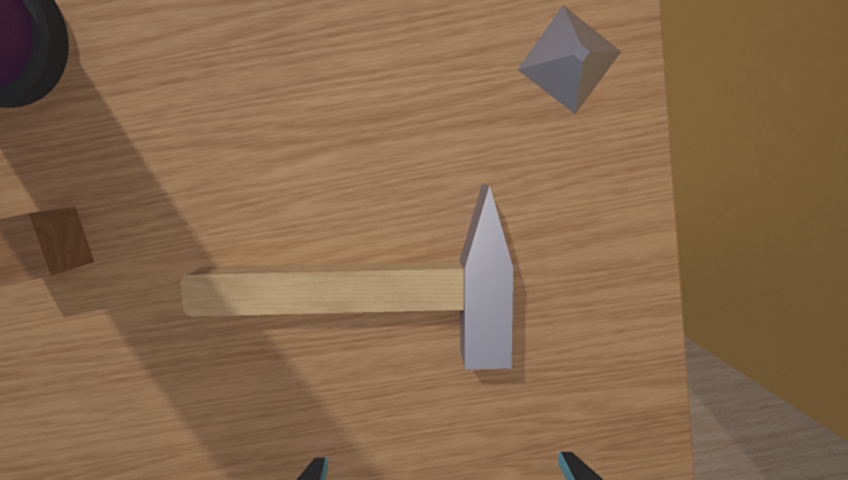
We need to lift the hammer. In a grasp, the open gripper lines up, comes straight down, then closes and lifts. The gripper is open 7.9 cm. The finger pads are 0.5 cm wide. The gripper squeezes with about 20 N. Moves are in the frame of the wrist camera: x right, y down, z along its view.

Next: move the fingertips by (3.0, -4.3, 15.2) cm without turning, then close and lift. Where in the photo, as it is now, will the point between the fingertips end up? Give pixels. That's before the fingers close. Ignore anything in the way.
(479, 288)

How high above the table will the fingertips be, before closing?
2.6 cm

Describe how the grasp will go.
It's held firmly, and lifts cleanly.

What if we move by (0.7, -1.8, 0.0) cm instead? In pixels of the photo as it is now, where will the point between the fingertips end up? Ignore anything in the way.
(464, 407)

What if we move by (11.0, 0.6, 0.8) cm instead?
(749, 467)

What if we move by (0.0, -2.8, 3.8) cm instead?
(439, 352)

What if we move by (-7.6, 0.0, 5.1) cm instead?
(270, 406)

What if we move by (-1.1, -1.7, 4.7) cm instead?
(414, 371)

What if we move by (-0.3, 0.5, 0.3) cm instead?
(433, 469)
